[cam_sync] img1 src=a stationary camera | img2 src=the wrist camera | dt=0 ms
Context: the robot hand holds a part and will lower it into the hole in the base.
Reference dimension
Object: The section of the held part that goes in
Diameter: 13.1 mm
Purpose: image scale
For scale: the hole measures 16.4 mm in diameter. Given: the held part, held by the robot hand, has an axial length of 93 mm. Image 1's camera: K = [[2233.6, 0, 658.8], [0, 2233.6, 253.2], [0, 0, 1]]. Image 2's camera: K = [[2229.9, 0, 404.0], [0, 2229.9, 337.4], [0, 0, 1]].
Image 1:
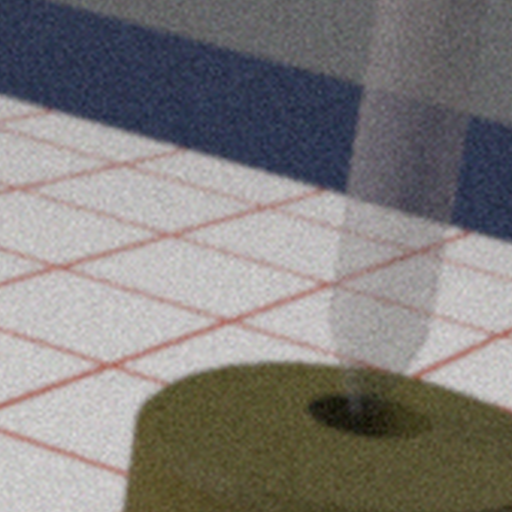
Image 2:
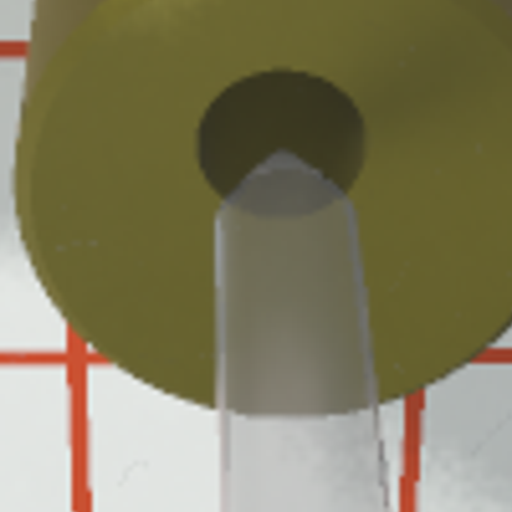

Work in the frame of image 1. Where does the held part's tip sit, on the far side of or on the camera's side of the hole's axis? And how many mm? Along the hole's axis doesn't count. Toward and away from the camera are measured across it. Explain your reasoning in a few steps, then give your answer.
Image 1: tip at (364, 411), hole at (369, 415)
Image 2: tip at (282, 165), hole at (282, 145)
Let g be the gap along the axis, d the offset away from image 1's camera, and s the offset to the right in image 1
s ≈ -0.7 mm
In image 1 it looks 0.5 mm out along the axis: 0.94 g + 0.34 d = 0.5
In image 2 it looks 1.9 mm out along the axis: 0.5 g - 0.81 d - 0.31 s = 1.9
Solving: g = 1.0 mm, d = -1.4 mm
Answer: camera's side, 1.4 mm
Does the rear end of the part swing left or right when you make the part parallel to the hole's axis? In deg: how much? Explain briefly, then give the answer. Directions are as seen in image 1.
Tip at (364, 411)
50 mm back along its center line: (427, 33)
If it were straight, that would be at (427, 33)
The difference has a component of 0.1 px right
At about 8.15 px/mm, that's 0.1 / 8.15 = 0.0 mm
Its rear end leans asin(0.0 / 50) = 0° that way
Answer: 0 degrees
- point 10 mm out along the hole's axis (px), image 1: (381, 343)
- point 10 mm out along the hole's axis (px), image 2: (285, 199)
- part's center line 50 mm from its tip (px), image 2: (304, 490)
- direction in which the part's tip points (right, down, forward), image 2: [-0.08, -0.57, 0.82]
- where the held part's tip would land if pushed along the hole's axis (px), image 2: (281, 160)
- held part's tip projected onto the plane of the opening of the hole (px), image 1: (363, 418)
